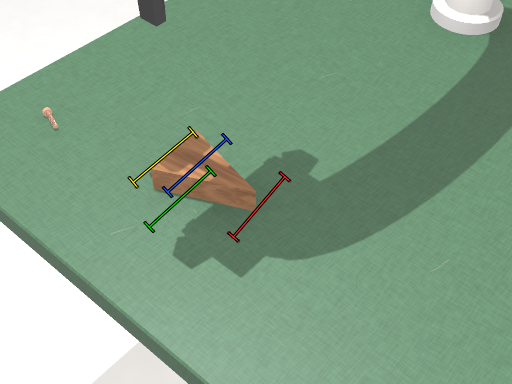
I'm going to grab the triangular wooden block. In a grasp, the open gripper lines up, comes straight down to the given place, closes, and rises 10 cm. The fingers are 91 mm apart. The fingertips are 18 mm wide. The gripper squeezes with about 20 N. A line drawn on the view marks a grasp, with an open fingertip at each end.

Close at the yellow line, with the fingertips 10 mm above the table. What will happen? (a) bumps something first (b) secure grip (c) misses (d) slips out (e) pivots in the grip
c
